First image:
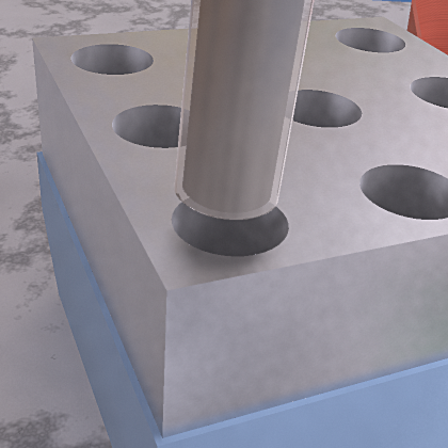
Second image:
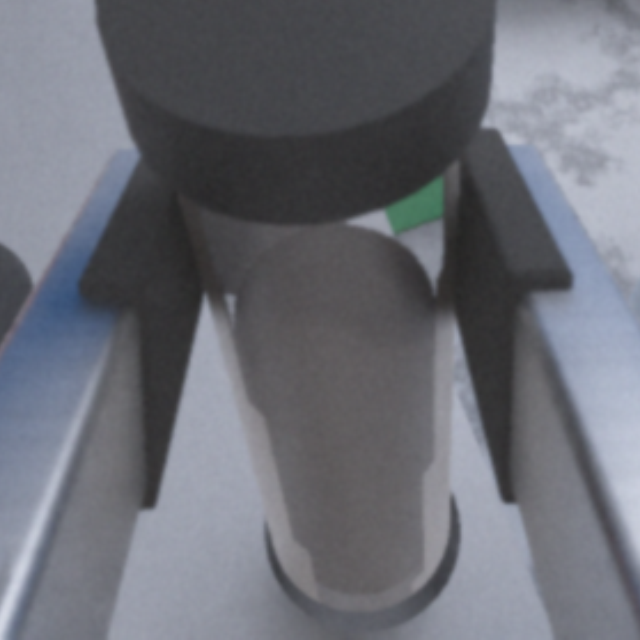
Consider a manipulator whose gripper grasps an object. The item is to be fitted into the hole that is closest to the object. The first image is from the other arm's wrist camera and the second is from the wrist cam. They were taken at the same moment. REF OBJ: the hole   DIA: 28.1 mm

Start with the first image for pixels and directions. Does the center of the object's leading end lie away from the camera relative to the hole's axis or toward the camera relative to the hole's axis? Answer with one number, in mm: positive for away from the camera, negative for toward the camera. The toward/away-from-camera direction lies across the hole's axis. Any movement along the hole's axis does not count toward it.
0
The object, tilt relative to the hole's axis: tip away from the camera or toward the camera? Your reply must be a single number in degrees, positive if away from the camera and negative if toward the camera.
-4
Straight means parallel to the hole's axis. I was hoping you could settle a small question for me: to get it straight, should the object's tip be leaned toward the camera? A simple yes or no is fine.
No
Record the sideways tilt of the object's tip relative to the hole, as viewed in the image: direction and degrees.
Left, 3°
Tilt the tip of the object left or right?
Right
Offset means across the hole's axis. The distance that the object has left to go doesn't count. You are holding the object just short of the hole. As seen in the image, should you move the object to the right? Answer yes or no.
Yes
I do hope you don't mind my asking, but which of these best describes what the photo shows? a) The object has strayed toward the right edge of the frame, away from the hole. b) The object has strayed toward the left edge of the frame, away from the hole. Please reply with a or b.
b
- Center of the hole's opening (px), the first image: (230, 221)
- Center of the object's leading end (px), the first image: (225, 196)
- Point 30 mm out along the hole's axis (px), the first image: (241, 104)
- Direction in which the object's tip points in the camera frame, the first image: [-0.13, 0.84, 0.53]
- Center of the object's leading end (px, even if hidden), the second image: (360, 522)
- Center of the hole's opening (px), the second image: (362, 527)
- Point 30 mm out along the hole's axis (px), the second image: (367, 447)
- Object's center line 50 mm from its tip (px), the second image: (338, 340)
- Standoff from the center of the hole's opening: 7 mm
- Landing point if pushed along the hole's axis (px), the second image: (359, 538)
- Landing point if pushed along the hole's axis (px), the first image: (223, 220)
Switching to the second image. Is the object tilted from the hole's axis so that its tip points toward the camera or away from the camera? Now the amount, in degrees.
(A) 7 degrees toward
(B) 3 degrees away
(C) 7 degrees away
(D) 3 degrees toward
D
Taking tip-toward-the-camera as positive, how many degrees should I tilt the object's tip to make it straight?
-3 degrees
